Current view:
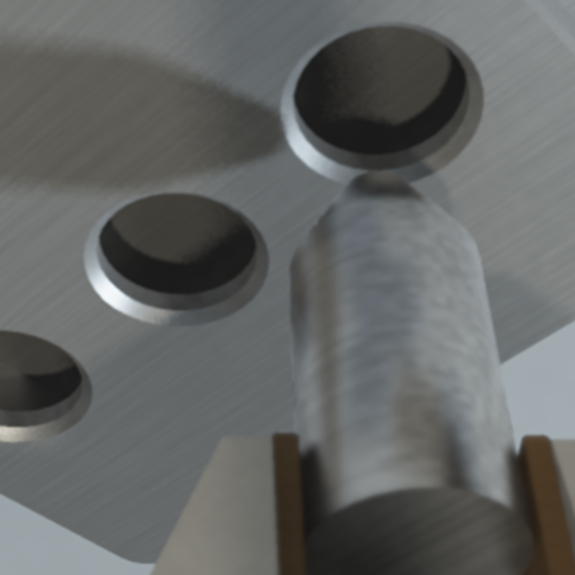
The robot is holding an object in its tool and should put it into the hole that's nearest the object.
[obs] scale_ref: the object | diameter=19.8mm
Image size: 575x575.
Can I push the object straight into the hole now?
No. Move the object 1.9 mm right and 4.1 mm closer to the camera. Then guide it straight in.

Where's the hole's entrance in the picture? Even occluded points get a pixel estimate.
(382, 109)

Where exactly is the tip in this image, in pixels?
(376, 199)

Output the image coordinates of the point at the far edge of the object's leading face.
(379, 227)

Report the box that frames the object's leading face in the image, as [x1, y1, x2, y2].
[339, 171, 412, 227]

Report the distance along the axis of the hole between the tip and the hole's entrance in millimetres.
10.6 mm

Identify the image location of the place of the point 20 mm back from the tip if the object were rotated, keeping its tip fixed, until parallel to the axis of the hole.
(390, 331)

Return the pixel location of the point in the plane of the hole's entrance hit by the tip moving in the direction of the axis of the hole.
(369, 139)
